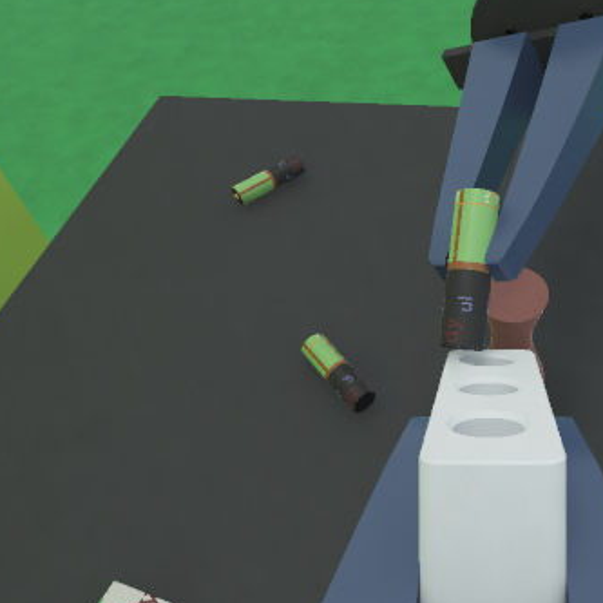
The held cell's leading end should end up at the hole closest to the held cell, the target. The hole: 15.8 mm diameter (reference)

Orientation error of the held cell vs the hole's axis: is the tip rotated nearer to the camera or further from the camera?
nearer
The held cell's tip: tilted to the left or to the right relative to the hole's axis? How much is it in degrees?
left, 6°
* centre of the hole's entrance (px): (488, 359)
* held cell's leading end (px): (461, 348)
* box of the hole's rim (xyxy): [463, 353, 514, 365]
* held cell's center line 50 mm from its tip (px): (478, 194)
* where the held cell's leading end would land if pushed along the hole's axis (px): (461, 357)
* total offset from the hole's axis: 8.8 mm
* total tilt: 16°
